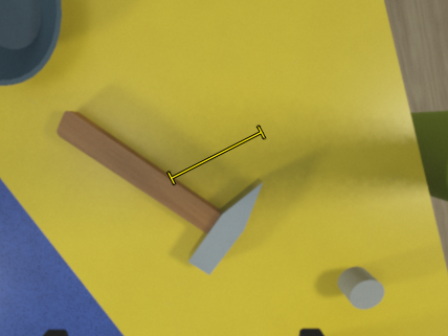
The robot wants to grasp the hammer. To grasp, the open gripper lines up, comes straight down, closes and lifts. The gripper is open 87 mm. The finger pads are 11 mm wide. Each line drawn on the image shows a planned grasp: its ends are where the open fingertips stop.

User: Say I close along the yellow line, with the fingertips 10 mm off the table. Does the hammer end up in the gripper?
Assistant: No.
